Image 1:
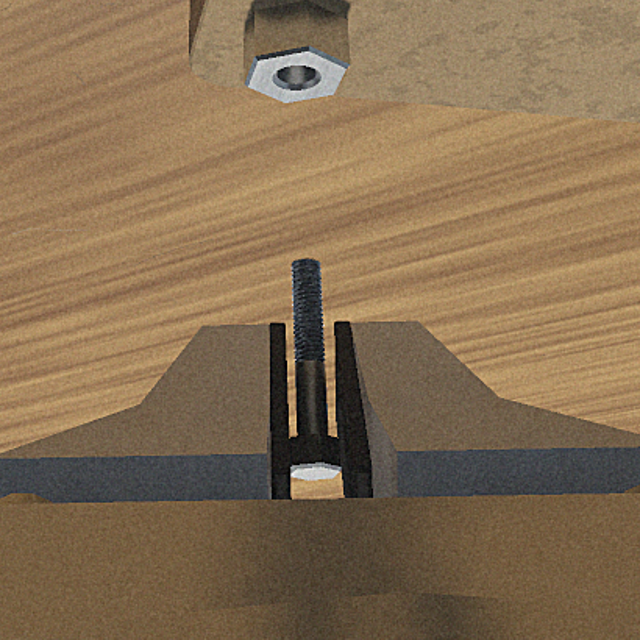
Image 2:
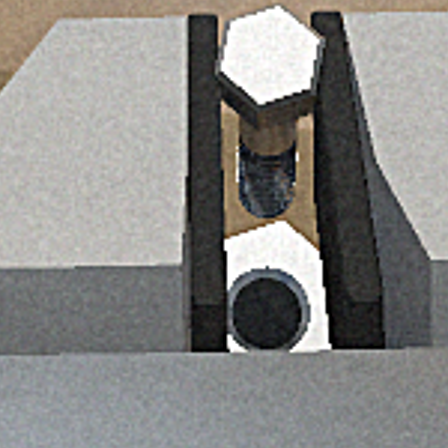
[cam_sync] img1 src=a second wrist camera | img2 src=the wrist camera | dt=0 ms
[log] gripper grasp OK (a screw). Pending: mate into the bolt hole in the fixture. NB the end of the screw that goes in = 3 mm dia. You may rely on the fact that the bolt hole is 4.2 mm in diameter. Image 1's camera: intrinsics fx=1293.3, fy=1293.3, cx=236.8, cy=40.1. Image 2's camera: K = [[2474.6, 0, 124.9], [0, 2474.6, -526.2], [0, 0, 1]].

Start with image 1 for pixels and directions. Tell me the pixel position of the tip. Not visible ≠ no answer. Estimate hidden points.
(305, 263)
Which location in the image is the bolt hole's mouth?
(296, 78)
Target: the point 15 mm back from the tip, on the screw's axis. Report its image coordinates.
(312, 415)
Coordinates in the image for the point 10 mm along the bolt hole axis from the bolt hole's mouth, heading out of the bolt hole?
(299, 161)
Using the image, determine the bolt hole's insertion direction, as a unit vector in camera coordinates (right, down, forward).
[-0.01, -0.84, 0.54]
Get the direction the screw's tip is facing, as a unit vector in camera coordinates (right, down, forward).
[-0.01, -0.84, 0.54]
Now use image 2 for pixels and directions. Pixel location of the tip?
(266, 192)
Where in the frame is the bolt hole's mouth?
(266, 310)
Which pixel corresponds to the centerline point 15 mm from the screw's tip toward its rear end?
(268, 93)
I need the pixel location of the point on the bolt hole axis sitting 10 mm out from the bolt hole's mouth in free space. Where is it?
(268, 261)
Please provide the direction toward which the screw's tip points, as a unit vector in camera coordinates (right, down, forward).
[0.04, 0.55, 0.83]
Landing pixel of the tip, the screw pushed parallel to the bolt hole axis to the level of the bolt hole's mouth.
(263, 302)
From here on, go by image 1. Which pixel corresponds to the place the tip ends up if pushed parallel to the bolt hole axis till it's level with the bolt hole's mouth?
(298, 80)
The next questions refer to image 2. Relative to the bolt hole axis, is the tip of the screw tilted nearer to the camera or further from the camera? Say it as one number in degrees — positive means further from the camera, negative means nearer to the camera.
0
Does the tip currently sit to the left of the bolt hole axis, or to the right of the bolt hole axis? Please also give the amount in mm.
0 mm
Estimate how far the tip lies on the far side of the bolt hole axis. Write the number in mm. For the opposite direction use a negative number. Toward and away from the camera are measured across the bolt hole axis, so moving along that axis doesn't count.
0
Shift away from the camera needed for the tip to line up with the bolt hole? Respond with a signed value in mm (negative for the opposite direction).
0
